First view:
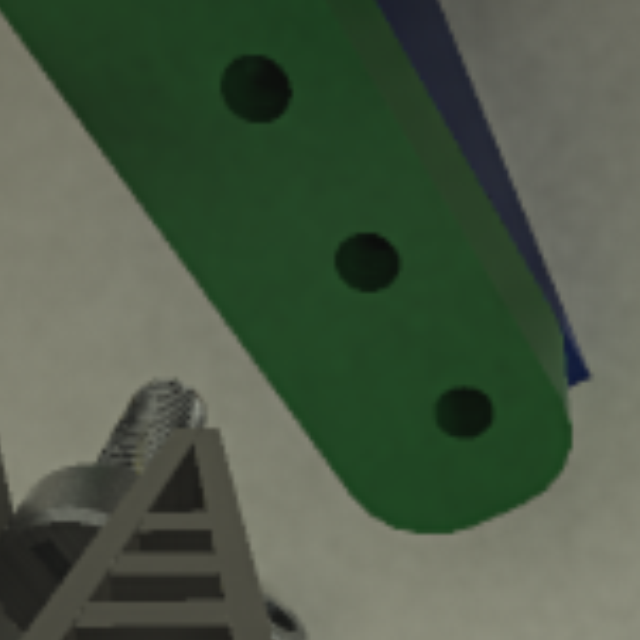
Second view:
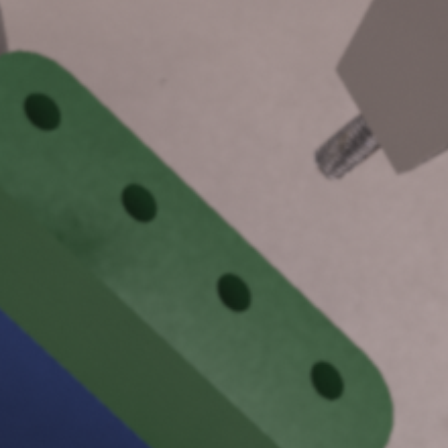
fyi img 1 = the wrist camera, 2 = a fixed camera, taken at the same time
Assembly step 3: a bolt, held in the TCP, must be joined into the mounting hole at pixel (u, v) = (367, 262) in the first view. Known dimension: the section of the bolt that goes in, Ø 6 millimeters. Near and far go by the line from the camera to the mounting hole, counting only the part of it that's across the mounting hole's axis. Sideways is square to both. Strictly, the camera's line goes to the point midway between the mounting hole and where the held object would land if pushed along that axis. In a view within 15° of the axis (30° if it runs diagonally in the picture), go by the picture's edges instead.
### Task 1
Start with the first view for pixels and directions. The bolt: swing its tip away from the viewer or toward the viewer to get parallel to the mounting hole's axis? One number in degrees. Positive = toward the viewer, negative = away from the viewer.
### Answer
2
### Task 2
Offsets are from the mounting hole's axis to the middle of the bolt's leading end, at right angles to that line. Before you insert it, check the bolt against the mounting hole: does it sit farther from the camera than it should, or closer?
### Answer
Closer
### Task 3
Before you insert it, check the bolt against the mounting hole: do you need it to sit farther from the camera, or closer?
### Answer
Farther
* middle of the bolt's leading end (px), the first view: (169, 409)
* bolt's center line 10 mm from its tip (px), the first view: (135, 477)
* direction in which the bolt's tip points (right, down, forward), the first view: [-0.02, -0.45, 0.89]
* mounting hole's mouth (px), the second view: (234, 292)
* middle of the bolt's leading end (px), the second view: (328, 163)
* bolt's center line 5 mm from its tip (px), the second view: (348, 147)
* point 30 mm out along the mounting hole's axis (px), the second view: (344, 217)
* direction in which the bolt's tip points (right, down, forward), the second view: [-0.53, 0.46, 0.72]
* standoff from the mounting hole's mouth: 42.0 mm
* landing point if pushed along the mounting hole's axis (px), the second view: (171, 276)
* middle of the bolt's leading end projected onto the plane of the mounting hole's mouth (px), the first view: (261, 212)
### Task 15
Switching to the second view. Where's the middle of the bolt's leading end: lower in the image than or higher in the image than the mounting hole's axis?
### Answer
higher
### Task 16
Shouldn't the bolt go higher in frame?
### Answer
No
